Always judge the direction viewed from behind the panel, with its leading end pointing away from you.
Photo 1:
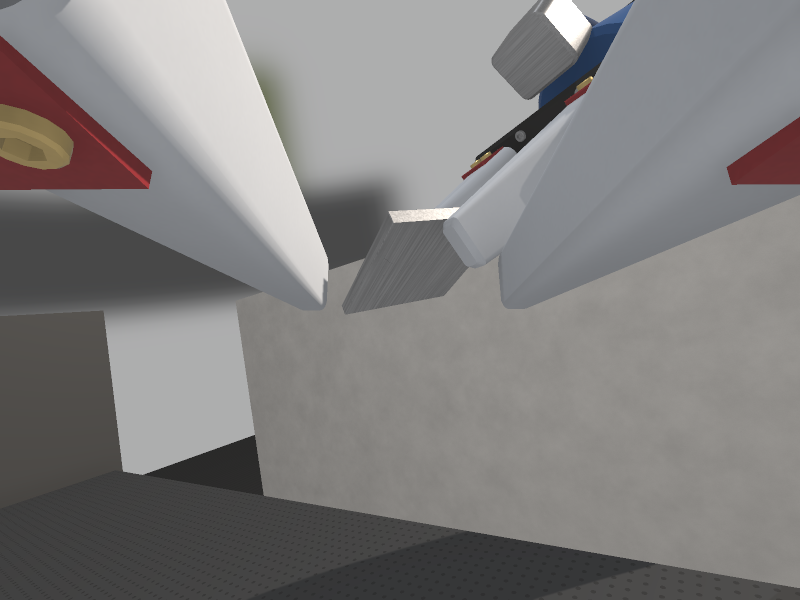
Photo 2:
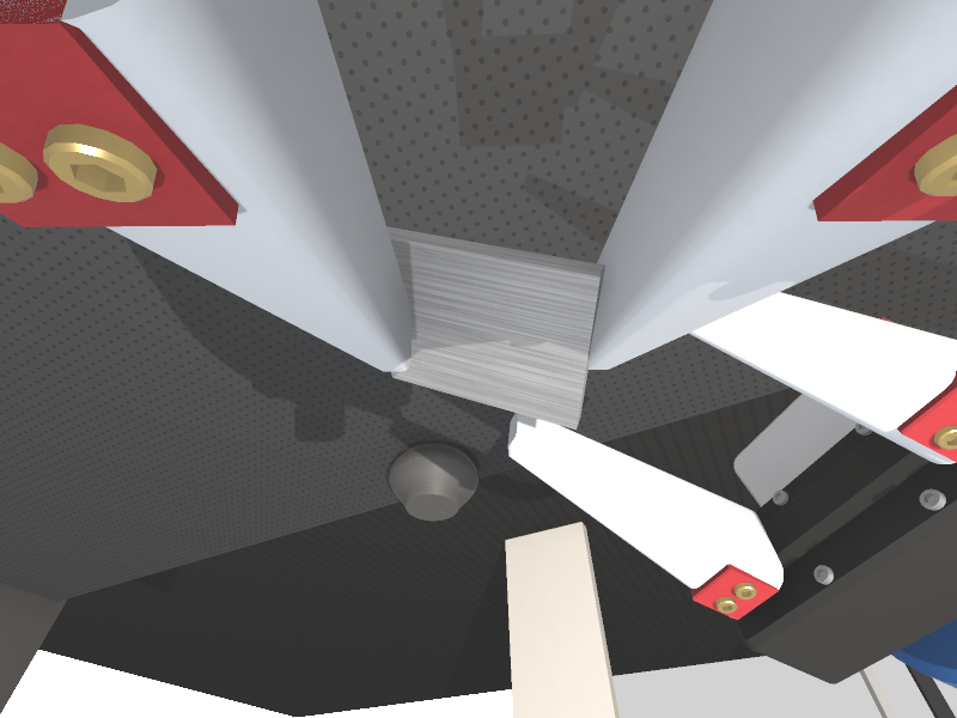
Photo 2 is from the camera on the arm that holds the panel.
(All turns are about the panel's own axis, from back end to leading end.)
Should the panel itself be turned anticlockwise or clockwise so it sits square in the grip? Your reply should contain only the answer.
anticlockwise
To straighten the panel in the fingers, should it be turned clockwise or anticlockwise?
anticlockwise
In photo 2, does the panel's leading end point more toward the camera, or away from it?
away
